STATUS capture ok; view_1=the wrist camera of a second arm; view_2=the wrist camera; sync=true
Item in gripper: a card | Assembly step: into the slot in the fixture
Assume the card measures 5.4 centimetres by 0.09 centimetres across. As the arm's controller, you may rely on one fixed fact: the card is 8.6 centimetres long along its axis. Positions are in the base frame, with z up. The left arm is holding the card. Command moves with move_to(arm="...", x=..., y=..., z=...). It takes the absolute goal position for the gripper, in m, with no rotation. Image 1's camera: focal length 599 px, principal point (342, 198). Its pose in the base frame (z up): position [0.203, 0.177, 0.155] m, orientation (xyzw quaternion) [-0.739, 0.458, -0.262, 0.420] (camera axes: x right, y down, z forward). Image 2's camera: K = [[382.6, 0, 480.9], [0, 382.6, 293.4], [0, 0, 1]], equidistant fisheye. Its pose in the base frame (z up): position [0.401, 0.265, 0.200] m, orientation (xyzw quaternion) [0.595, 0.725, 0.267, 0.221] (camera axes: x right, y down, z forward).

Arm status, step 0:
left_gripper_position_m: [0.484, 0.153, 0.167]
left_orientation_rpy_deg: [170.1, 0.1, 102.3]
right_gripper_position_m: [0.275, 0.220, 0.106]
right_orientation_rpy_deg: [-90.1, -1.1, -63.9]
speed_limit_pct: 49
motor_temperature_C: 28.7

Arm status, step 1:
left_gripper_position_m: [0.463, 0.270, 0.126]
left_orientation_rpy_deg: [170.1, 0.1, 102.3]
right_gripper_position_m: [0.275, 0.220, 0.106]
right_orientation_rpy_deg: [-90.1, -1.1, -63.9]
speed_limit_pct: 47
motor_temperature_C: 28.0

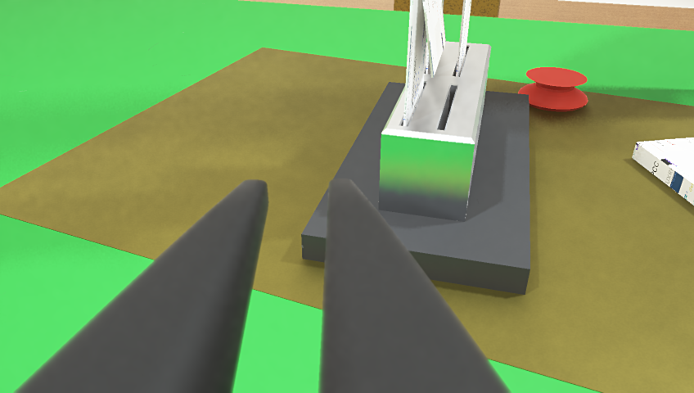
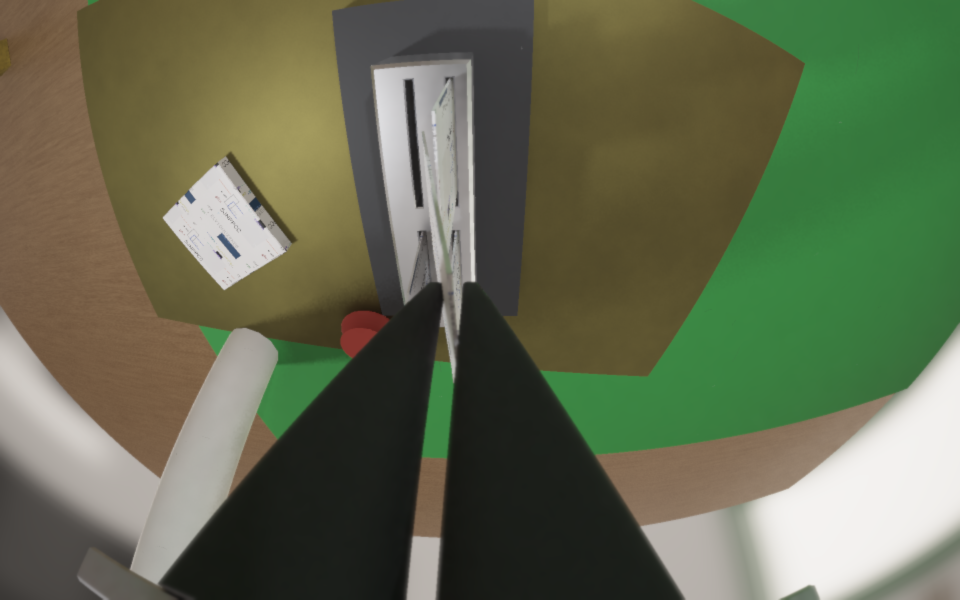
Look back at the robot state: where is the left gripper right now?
[0.463, 0.270, 0.126]
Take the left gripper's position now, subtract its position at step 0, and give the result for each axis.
[-0.021, 0.117, -0.041]
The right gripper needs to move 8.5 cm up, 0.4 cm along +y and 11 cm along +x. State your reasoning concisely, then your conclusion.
Now at [0.275, 0.220, 0.106]
Move by [0.110, 0.004, 0.085]
x: 0.275 + 0.110 = 0.385
y: 0.220 + 0.004 = 0.224
z: 0.106 + 0.085 = 0.191
Answer: move_to(arm="right", x=0.385, y=0.224, z=0.191)
